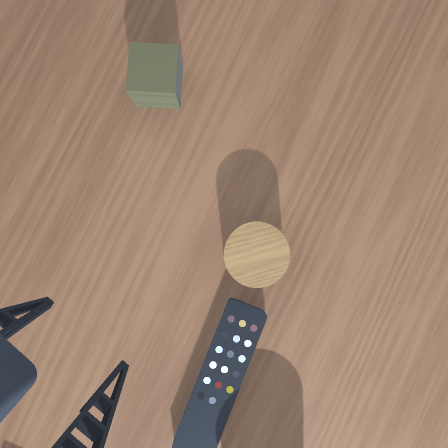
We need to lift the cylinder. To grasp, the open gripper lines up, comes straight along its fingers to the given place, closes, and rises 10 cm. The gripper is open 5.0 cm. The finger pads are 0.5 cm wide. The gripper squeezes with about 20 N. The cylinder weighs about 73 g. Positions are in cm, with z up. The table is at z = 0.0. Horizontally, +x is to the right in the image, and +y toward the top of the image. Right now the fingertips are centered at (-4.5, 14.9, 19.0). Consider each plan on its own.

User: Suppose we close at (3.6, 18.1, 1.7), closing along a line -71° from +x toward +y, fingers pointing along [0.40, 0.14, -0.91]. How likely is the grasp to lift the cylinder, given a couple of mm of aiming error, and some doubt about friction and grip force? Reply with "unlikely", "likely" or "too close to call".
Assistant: unlikely

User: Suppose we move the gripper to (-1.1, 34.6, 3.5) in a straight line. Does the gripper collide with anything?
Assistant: Yes

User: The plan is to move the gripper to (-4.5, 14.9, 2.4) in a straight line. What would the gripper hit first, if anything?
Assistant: Nothing

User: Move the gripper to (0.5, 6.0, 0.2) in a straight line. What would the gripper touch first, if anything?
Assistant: The remote

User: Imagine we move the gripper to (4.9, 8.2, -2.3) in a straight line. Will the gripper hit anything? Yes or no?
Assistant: Yes
